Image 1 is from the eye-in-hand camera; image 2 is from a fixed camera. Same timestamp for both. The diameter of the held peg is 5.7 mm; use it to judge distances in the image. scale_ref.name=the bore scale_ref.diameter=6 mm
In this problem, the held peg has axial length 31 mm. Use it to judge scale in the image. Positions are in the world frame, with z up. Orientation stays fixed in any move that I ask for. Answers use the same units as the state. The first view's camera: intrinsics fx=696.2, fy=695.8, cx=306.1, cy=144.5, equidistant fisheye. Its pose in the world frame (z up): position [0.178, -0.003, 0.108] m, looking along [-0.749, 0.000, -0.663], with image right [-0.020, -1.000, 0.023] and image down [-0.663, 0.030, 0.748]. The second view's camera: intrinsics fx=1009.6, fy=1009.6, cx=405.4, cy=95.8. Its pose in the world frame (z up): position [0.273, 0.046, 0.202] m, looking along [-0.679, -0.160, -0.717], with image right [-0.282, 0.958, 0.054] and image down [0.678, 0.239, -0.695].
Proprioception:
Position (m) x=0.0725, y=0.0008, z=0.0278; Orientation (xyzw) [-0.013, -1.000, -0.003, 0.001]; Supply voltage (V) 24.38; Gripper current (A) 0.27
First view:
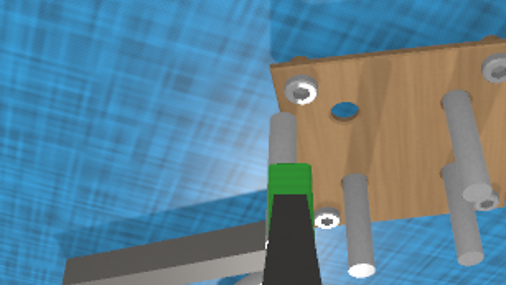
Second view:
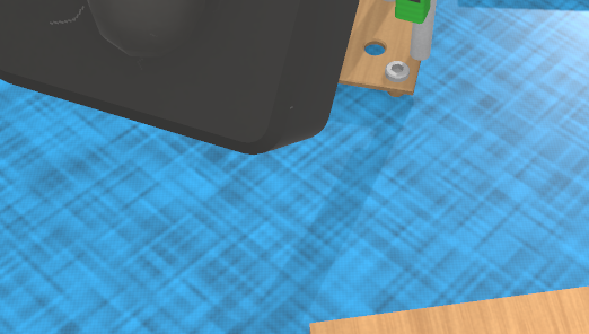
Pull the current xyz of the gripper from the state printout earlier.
x=0.0725, y=0.0008, z=0.0278
